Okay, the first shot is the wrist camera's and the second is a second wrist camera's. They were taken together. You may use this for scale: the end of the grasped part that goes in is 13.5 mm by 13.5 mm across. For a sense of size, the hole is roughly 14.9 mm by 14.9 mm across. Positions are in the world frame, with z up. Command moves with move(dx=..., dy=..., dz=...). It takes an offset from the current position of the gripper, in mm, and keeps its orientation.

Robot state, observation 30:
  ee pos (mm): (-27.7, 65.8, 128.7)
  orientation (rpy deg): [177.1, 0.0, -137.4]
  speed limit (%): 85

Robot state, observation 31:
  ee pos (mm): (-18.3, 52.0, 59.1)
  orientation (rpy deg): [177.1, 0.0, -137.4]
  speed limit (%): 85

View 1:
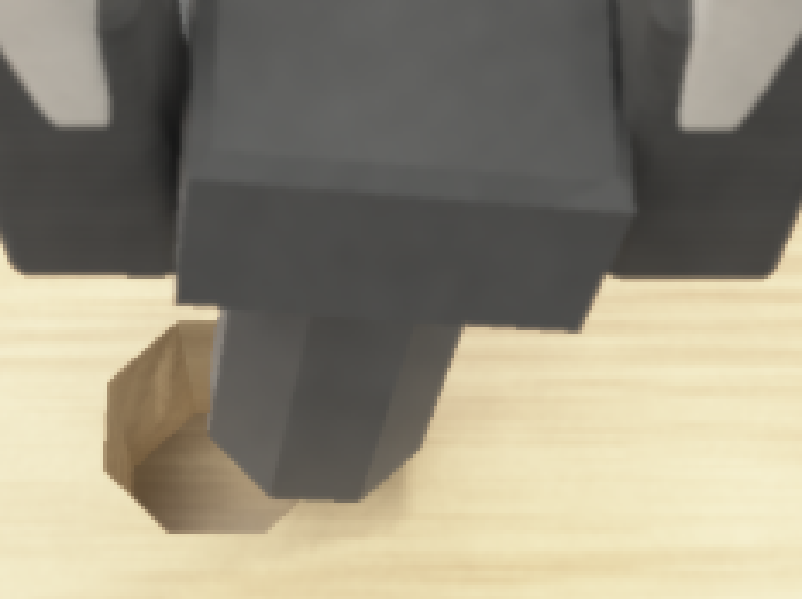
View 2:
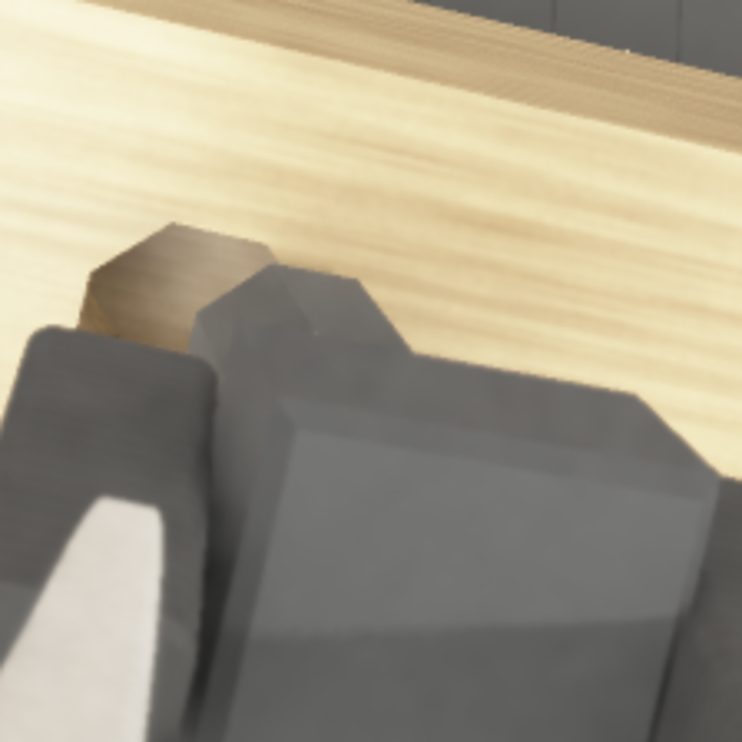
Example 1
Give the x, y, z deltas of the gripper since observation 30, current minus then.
(9.4, -13.8, -69.6)
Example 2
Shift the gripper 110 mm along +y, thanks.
move(dx=0.0, dy=110.0, dz=0.0)
